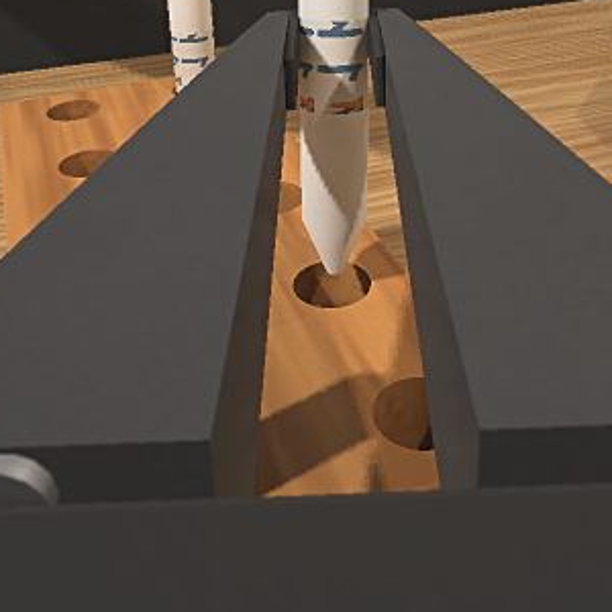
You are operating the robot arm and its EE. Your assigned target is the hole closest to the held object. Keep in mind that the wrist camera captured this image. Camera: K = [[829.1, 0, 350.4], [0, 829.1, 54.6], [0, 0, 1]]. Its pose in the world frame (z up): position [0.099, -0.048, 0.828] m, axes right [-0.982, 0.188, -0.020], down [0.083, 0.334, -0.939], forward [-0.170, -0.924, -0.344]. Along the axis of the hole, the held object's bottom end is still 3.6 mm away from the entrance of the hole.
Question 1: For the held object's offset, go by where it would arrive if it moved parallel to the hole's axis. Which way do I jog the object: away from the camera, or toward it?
away
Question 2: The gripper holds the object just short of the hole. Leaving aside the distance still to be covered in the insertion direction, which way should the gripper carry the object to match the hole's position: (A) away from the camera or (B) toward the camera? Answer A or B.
A
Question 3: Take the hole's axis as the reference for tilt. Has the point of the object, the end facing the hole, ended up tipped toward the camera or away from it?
Toward the camera
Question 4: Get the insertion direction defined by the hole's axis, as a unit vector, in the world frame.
[0.00, 0.00, -1.00]
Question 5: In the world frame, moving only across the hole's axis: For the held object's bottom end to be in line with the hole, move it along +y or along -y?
-y
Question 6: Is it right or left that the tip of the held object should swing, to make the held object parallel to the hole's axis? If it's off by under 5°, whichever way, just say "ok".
ok
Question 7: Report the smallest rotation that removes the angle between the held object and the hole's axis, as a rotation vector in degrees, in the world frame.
[-7, 2, 0]
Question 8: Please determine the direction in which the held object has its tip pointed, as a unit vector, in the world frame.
[0.04, 0.12, -0.99]
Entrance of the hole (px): (332, 283)
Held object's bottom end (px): (334, 270)
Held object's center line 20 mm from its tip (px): (334, 170)
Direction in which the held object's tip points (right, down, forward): [0.00, 0.97, 0.22]
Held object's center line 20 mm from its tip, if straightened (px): (331, 176)
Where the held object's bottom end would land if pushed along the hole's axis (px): (335, 287)
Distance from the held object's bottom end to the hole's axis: 1 mm
